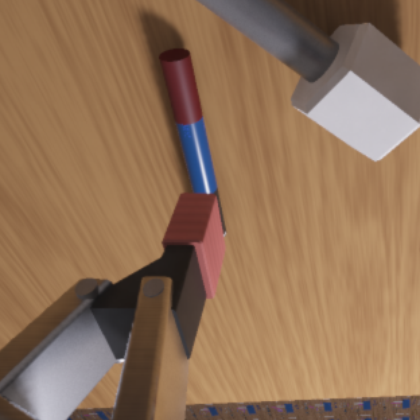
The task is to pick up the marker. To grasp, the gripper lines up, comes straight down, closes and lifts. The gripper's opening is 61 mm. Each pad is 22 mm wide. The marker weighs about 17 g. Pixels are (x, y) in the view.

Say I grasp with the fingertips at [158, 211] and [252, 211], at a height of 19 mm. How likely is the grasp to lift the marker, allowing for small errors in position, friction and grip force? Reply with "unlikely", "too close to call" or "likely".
unlikely
